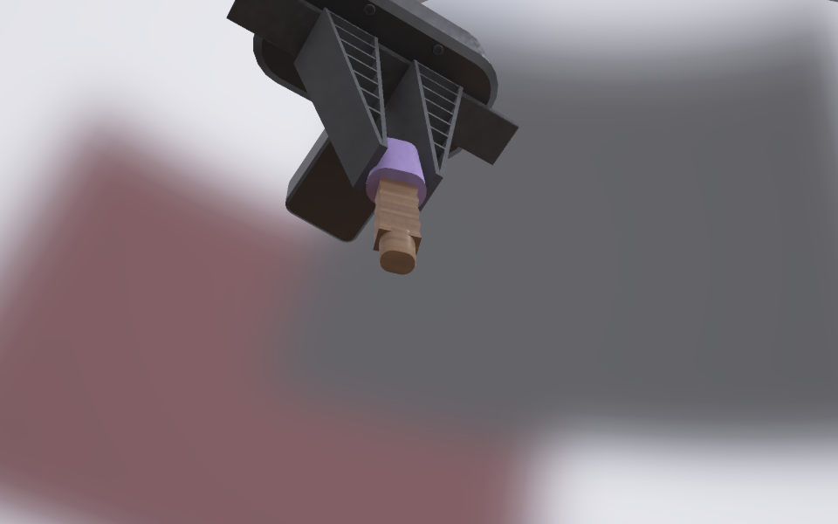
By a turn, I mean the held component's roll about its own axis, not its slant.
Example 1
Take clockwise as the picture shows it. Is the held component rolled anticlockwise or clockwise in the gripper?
anticlockwise
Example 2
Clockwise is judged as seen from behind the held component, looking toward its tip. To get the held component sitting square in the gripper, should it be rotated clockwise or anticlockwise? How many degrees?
anticlockwise, 17°
